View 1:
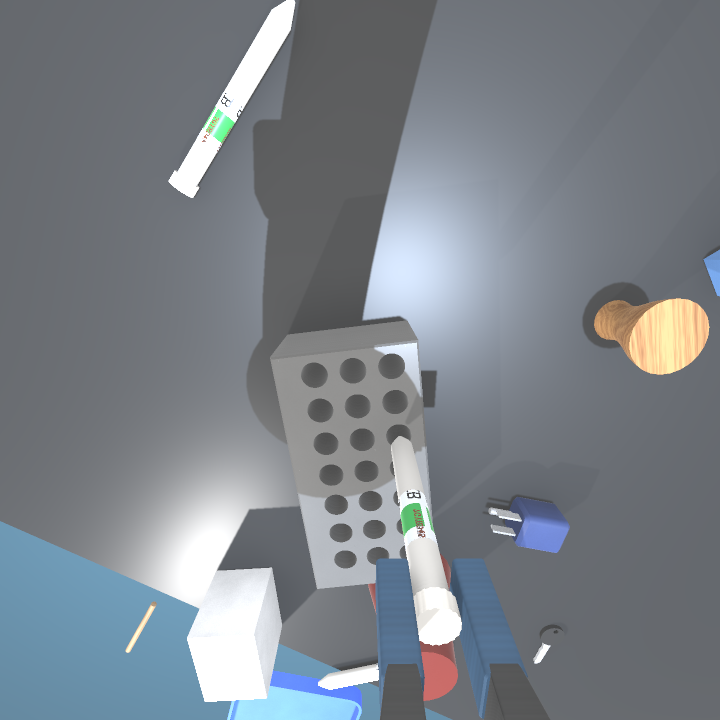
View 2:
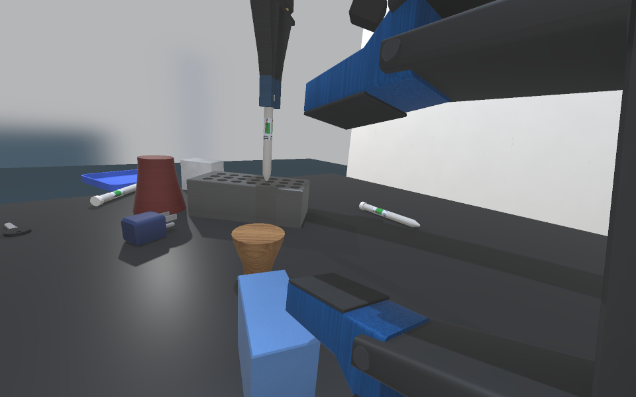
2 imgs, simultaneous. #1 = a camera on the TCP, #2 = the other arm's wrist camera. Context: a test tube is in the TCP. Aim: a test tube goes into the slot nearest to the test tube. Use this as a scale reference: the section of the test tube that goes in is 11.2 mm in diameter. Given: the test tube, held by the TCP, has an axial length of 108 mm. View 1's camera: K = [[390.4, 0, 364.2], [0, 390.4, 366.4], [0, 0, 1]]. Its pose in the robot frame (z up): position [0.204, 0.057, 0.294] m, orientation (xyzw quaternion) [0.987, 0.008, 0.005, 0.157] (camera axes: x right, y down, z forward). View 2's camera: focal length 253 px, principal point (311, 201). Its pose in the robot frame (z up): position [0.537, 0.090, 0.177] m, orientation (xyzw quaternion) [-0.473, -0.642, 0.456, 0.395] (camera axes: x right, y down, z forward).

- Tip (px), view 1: (399, 438)
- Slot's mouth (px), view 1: (398, 435)
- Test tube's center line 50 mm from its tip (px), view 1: (411, 495)
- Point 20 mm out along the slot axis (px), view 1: (402, 454)
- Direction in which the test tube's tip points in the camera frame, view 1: [-0.01, -0.31, 0.95]
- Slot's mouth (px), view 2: (265, 184)
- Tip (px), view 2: (266, 181)
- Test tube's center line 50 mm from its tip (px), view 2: (267, 142)
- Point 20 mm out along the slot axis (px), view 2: (266, 169)
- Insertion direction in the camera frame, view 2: [-0.08, 0.96, 0.27]
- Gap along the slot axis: 5 mm
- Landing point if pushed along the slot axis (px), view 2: (266, 184)
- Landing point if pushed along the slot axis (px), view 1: (399, 433)
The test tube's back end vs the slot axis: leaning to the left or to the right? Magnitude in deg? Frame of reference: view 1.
0 degrees
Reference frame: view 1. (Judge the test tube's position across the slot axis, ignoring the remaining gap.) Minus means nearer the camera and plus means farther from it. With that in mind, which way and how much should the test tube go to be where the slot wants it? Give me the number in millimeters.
+1 mm
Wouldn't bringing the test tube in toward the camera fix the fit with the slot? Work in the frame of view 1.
No
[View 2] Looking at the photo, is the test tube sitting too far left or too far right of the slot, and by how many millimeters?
Too far right, 1 mm
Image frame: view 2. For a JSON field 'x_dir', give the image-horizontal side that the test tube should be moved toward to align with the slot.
left
